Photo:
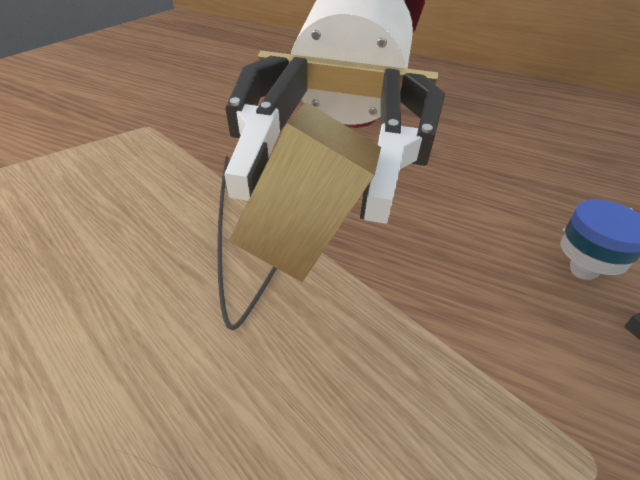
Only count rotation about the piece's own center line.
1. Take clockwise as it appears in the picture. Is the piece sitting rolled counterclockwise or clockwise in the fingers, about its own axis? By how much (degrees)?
clockwise, 23°
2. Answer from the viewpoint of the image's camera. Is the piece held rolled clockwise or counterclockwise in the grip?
clockwise
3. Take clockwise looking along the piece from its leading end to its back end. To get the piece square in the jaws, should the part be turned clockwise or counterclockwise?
counterclockwise
